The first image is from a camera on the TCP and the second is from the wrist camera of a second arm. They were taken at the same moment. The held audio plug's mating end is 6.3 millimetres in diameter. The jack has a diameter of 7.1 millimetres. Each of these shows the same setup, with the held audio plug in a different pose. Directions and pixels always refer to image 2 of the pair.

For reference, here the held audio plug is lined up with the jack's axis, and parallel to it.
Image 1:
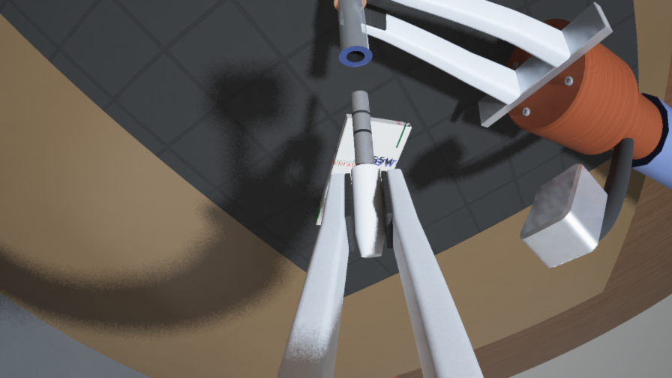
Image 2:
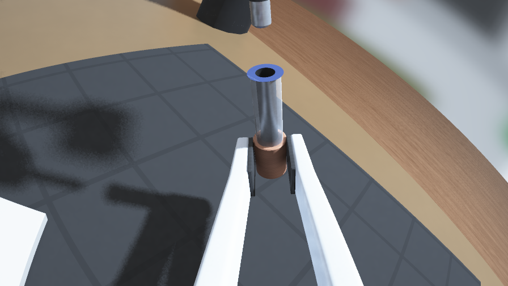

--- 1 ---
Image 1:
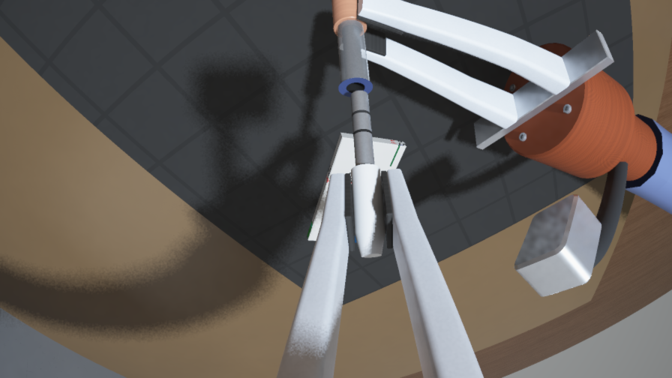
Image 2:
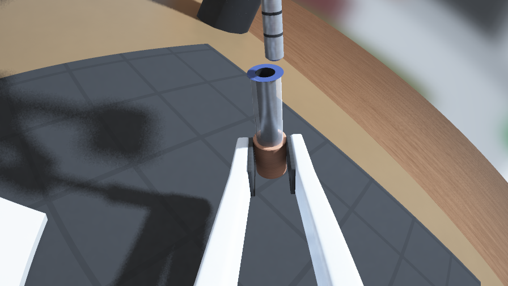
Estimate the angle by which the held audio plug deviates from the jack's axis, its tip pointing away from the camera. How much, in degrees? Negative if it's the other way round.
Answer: 0
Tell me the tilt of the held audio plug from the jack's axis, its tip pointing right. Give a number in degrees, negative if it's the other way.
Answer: 0
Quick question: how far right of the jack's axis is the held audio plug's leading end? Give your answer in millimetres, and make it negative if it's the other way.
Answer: 3.5
